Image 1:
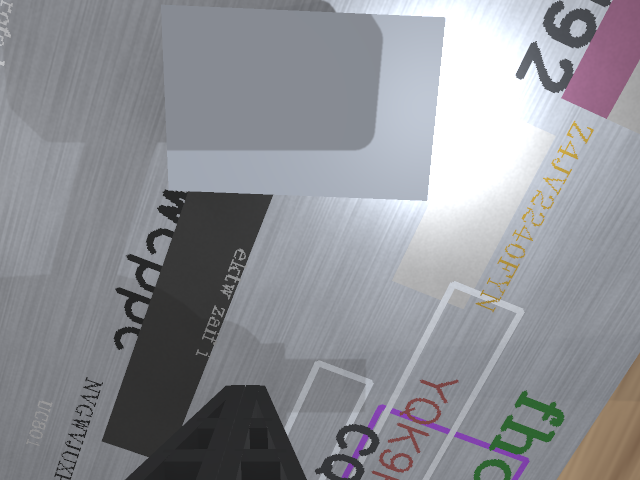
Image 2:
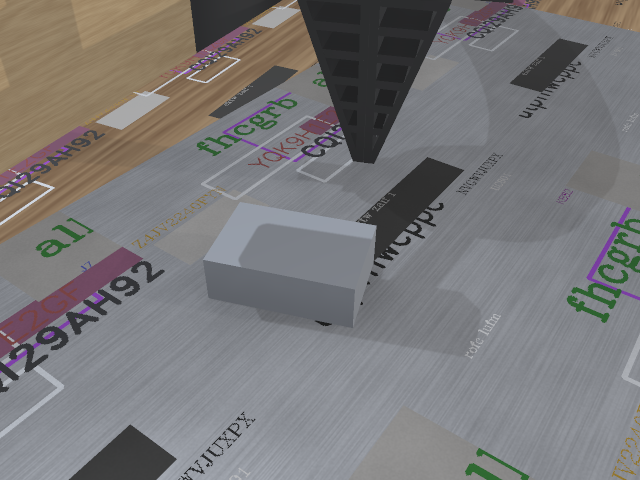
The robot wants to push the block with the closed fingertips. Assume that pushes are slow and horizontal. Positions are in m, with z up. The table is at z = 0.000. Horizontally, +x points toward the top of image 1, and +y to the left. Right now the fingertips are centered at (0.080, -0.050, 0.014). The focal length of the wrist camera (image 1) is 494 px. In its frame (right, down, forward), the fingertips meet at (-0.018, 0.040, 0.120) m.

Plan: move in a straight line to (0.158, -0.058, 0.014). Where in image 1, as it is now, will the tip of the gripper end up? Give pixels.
(272, 69)

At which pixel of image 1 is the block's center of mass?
(302, 107)

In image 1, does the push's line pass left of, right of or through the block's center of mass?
Left of it

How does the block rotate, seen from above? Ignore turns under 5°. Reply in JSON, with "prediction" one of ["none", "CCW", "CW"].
{"prediction": "CW"}
